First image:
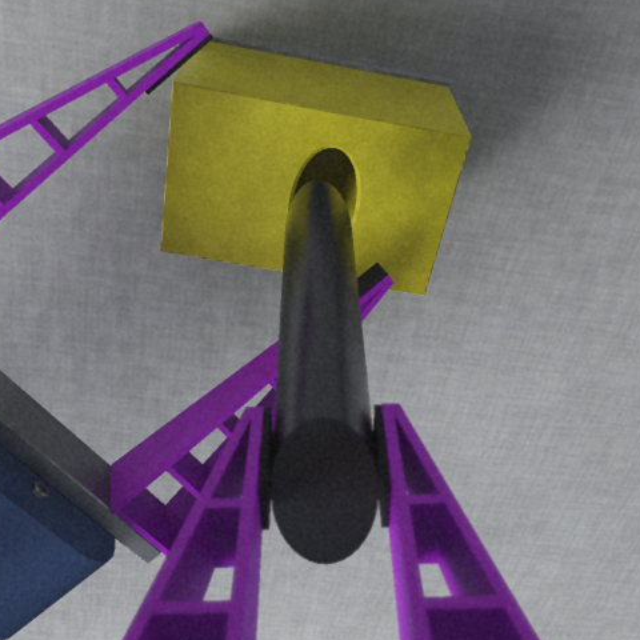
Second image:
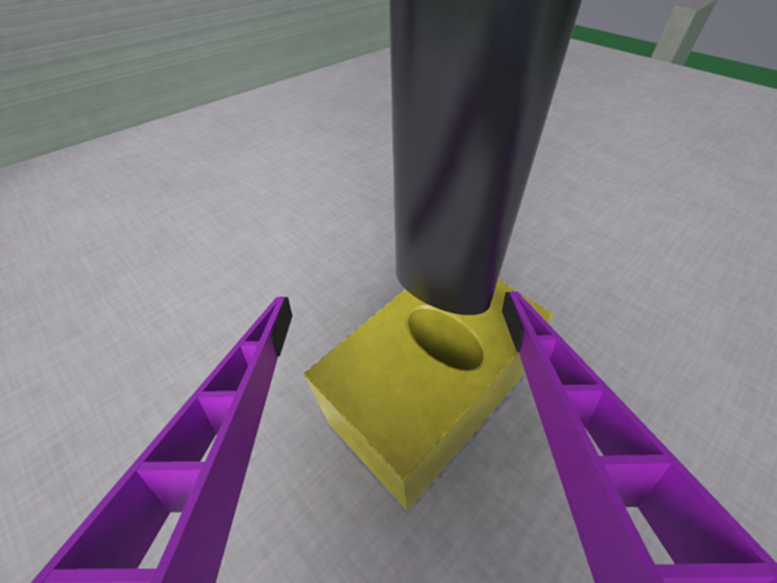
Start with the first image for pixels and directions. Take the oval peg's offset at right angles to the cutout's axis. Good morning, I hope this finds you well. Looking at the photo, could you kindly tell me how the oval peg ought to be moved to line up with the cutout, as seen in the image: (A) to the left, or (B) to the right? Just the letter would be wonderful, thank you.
B
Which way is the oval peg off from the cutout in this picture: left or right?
left
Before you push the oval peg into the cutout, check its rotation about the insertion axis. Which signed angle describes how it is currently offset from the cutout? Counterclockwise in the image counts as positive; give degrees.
+12°
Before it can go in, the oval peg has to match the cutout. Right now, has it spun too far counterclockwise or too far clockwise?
counterclockwise
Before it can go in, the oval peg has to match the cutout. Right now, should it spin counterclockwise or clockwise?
clockwise
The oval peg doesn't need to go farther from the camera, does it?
Yes, it does.
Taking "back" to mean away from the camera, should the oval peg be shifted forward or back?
back
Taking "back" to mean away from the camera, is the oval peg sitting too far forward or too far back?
too far forward
